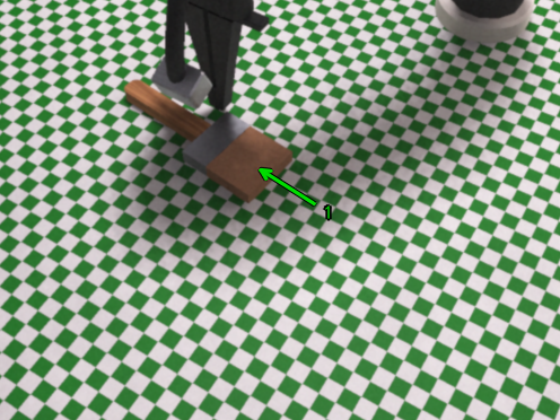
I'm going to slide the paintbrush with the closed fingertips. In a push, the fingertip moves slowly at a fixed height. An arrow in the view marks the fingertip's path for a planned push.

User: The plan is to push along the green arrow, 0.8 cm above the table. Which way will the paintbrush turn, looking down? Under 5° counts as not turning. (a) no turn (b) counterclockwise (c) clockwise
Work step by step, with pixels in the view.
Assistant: The push goes from (314, 203) to (260, 170).
In the view, it goes mostly left.
The center of mass is at (212, 140).
The push's line passes through the center of mass.
Pushing left, through the center of mass, slides it with almost no turn.
Answer: a
